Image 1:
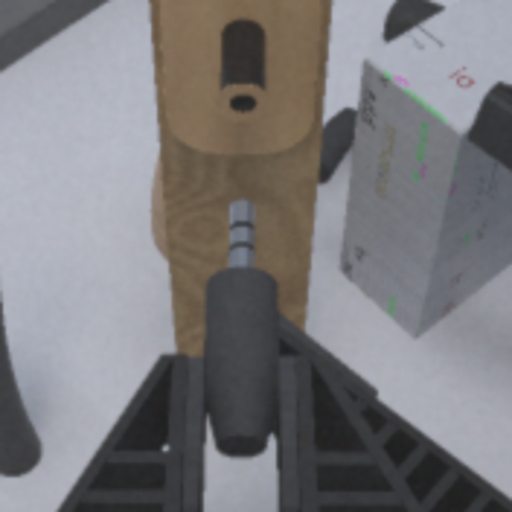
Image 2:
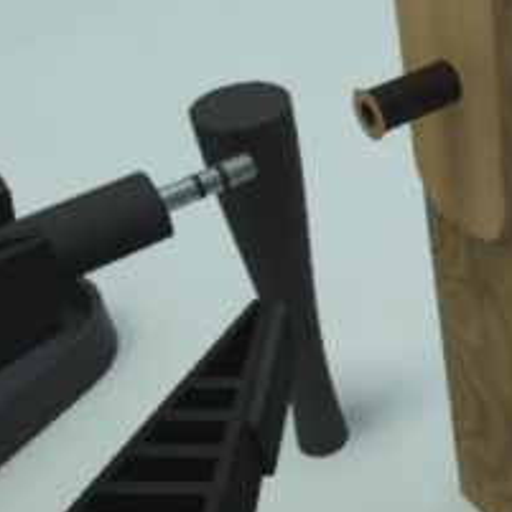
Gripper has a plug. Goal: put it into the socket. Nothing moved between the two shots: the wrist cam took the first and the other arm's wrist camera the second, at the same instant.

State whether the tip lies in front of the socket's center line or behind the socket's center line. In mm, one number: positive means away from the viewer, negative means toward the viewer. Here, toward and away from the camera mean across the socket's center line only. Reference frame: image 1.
0.1

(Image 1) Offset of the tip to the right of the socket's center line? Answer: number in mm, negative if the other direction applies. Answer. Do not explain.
0.0

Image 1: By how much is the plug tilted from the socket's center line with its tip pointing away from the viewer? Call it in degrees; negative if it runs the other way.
0
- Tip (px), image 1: [242, 204]
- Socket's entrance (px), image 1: [243, 103]
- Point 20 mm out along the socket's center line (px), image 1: [242, 207]
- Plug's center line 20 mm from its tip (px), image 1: [241, 325]
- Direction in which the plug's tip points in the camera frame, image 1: [0.00, -0.82, 0.57]
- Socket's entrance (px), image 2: [368, 114]
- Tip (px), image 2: [251, 164]
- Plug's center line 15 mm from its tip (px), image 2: [148, 207]
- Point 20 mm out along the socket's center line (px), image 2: [247, 165]
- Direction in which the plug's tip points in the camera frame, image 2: [0.76, -0.42, 0.49]
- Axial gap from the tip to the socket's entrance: 19.4 mm
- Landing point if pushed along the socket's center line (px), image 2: [368, 115]
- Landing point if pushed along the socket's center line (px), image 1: [243, 103]

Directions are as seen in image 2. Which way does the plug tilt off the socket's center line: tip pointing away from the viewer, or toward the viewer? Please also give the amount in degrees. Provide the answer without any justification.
0°
